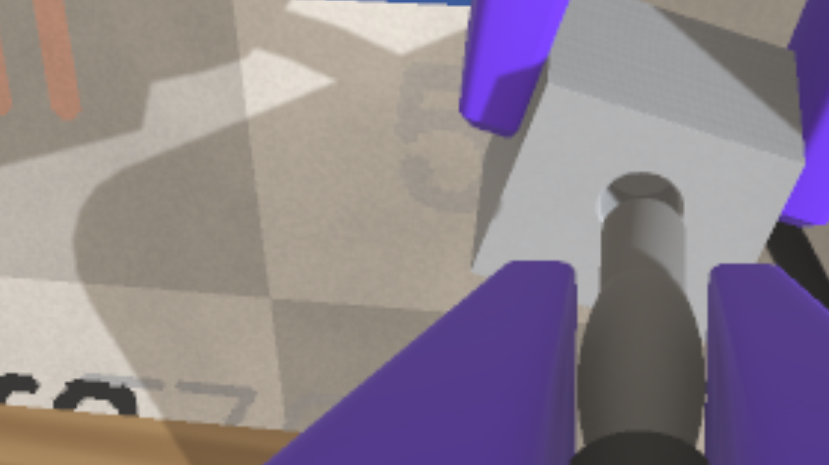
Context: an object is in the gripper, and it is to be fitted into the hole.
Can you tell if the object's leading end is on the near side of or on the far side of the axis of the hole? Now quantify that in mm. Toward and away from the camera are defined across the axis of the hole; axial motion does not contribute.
Near side, 6.5 mm
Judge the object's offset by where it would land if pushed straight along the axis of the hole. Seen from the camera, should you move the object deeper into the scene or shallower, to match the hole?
Deeper
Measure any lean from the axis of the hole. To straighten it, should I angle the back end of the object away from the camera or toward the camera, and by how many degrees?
Toward the camera, 5 degrees
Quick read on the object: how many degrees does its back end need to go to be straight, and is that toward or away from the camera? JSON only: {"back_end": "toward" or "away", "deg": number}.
{"back_end": "toward", "deg": 5}
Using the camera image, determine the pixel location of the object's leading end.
[643, 228]
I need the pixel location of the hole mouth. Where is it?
[640, 207]
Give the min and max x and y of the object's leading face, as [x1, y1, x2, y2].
[601, 196, 685, 260]
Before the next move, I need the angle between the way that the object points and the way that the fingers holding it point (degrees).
26°
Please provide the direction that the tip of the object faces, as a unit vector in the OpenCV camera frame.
[0.02, -0.63, 0.78]
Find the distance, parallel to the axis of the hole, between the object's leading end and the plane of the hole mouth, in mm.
12.2 mm
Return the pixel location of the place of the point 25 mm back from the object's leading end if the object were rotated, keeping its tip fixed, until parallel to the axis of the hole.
[640, 434]
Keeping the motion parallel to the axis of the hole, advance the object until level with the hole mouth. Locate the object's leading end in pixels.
[644, 145]
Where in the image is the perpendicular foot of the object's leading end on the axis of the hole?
[638, 293]
